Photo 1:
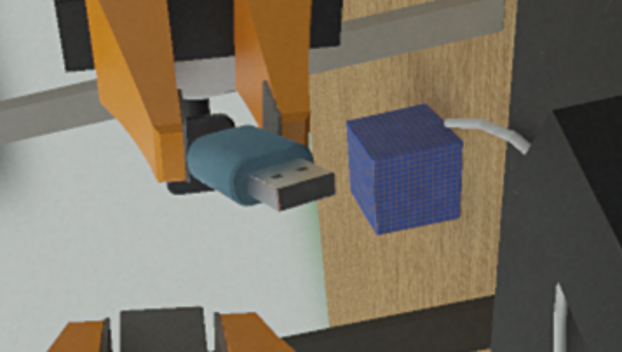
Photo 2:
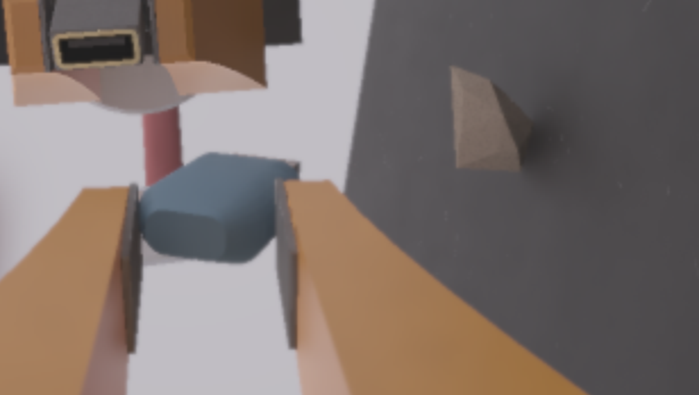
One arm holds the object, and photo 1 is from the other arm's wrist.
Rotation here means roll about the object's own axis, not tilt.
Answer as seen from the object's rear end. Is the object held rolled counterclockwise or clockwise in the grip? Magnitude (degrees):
4.5 degrees clockwise
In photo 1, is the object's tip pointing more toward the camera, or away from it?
Toward
